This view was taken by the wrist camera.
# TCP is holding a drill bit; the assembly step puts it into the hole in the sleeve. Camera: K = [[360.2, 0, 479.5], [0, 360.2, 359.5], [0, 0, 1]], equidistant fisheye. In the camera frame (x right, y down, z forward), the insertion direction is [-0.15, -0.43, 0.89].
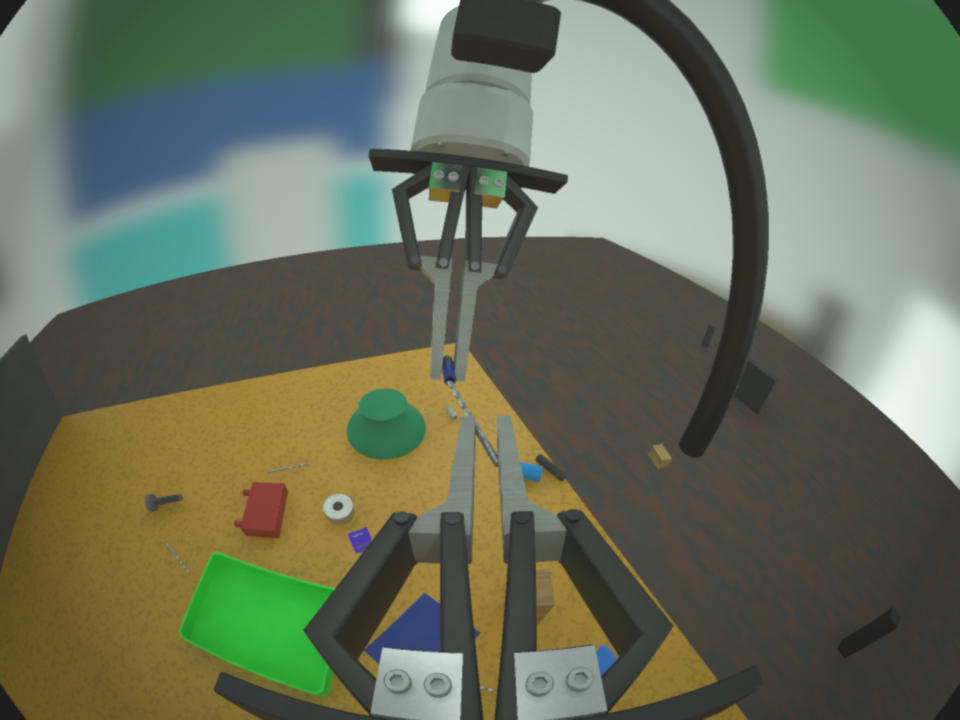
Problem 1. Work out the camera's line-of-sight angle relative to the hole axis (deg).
29°
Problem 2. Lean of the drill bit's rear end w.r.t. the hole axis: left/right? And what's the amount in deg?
right, 13°
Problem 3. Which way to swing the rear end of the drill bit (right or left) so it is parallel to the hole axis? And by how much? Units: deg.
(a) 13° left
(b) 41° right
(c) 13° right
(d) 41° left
a
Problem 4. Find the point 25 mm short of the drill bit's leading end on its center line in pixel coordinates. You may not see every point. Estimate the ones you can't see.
x=466, y=411
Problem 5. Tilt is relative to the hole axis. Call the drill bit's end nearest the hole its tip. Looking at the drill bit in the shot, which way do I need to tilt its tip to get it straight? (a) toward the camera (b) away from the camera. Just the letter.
b
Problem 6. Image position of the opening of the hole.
x=450, y=380
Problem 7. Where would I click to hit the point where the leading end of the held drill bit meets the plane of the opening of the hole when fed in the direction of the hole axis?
x=450, y=380
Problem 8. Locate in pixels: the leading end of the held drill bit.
x=450, y=382
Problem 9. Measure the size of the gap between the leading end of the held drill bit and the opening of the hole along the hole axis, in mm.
2.3 mm
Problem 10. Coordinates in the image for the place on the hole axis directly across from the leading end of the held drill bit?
x=450, y=382
